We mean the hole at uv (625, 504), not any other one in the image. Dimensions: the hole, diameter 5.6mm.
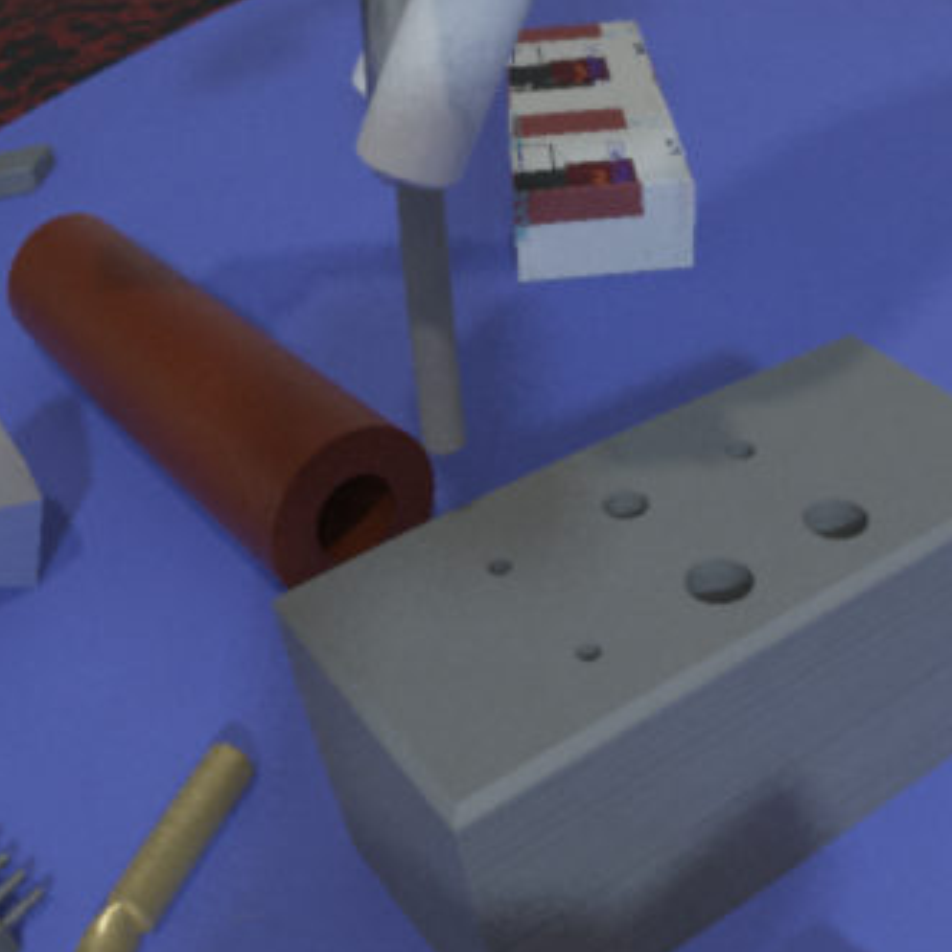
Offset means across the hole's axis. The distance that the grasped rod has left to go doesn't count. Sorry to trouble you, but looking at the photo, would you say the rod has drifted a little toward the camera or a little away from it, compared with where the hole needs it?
toward
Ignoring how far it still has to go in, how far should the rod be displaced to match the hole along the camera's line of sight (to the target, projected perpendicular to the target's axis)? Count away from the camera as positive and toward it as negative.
+1.9 mm
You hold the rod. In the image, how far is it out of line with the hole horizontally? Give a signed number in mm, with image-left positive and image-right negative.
+20.1 mm
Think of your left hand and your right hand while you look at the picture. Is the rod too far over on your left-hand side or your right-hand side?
It's too far over on the left-hand side.
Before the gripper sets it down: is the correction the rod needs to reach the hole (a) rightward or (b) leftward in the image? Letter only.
a
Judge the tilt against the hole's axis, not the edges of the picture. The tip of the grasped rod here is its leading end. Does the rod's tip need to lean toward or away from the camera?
It needs to lean away from the camera.
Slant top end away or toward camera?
toward
